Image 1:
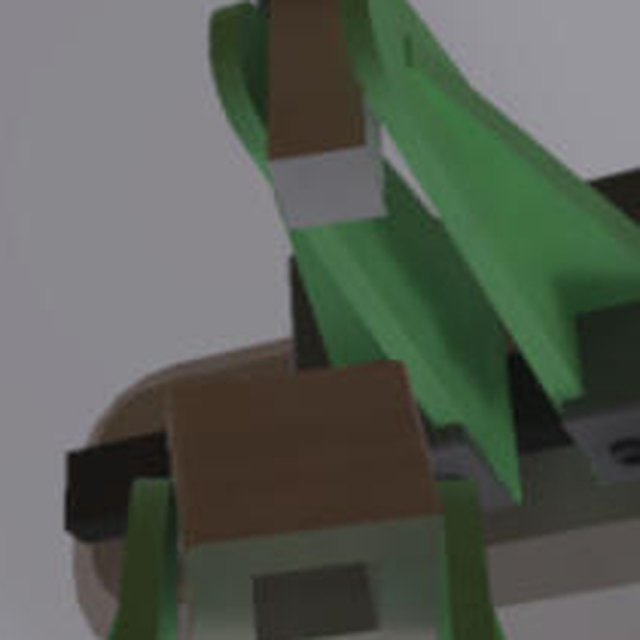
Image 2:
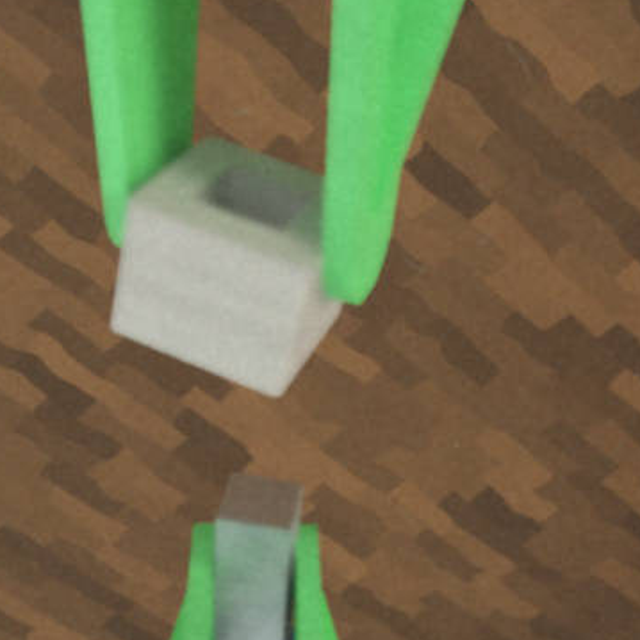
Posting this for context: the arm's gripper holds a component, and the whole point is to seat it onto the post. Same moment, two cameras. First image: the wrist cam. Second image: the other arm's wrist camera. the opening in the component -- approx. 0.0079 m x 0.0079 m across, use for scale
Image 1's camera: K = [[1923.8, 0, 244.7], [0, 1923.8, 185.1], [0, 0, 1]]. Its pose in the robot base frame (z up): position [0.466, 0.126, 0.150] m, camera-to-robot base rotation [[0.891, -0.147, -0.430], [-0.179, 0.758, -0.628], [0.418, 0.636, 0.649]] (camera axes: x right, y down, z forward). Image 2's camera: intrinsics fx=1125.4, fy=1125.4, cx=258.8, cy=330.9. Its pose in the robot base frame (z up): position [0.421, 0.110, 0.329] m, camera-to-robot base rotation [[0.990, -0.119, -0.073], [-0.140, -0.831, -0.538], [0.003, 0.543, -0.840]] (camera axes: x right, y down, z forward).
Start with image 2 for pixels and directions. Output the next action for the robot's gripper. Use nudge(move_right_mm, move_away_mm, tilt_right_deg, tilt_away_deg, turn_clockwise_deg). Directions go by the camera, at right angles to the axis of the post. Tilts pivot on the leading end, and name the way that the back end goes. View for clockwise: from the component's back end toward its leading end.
nudge(3.6, 1.4, -9, 2, -12)
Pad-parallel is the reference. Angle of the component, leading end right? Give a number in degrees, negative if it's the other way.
-9
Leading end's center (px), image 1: [287, 446]
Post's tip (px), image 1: [326, 189]
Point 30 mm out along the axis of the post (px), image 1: [330, 529]
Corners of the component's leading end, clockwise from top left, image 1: [163, 385], [406, 355], [401, 501], [178, 530]
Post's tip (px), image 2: [260, 500]
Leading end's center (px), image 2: [229, 321]
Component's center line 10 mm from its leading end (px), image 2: [249, 223]
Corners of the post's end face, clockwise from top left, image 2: [231, 471], [302, 482], [290, 530], [215, 518]
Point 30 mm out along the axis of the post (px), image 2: [274, 229]
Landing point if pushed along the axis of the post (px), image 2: [223, 508]
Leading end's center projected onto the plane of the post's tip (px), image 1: [289, 214]
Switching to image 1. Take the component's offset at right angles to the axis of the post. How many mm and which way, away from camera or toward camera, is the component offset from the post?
2.7 mm away from the camera.
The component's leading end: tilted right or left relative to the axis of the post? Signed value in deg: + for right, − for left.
-9
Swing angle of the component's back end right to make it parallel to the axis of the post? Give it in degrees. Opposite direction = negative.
-9
